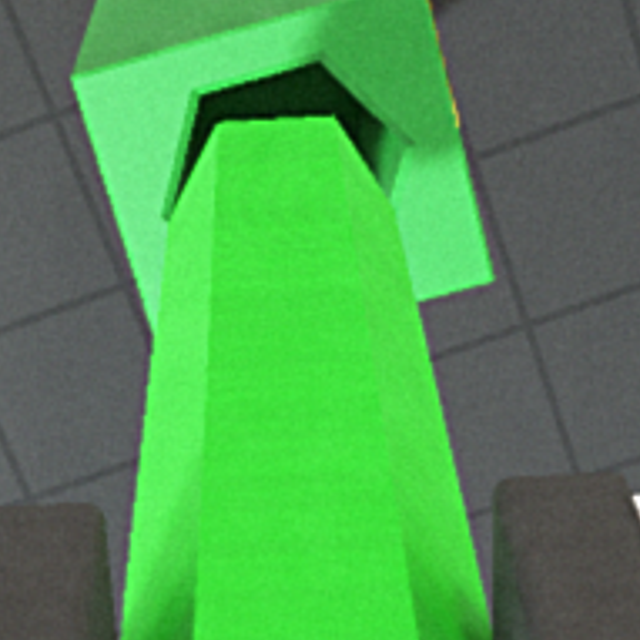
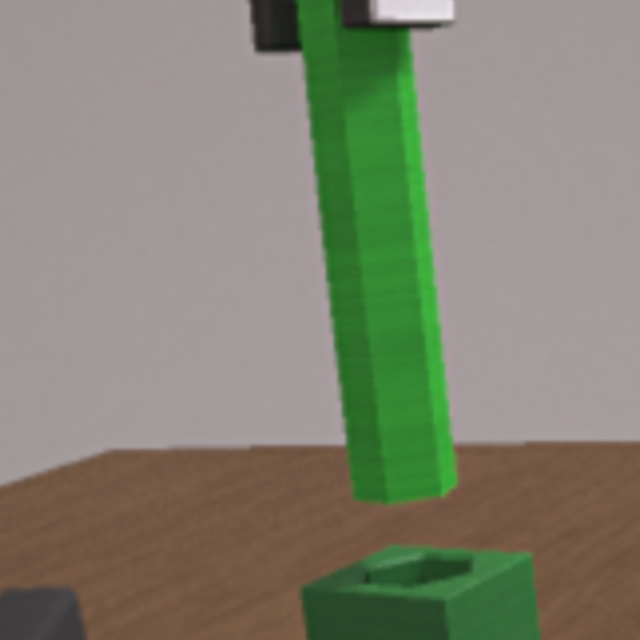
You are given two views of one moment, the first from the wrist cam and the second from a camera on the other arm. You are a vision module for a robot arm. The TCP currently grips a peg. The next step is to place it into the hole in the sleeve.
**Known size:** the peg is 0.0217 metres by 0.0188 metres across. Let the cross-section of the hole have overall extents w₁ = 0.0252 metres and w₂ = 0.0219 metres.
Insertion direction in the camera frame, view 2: [0.09, 0.95, 0.29]
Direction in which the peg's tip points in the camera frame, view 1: [-0.01, -0.44, 0.90]
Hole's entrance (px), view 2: (416, 569)
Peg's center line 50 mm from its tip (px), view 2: (377, 245)
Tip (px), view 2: (405, 492)
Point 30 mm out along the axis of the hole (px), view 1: (294, 271)
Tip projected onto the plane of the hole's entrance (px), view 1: (278, 170)
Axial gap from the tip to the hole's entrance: 16.7 mm
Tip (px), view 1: (281, 217)
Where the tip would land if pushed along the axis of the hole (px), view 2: (415, 571)
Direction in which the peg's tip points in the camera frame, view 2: [0.09, 0.95, 0.29]
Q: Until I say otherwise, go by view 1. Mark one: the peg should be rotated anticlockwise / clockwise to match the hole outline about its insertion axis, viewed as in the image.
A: anticlockwise
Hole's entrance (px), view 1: (288, 181)
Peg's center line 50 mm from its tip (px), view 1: (292, 411)
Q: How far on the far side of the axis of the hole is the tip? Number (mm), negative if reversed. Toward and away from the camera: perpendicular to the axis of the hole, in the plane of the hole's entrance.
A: -1.2
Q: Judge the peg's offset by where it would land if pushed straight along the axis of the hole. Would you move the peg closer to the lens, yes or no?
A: No
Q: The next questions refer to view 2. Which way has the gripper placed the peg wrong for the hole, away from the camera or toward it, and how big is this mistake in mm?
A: Toward the camera, 1.5 mm.
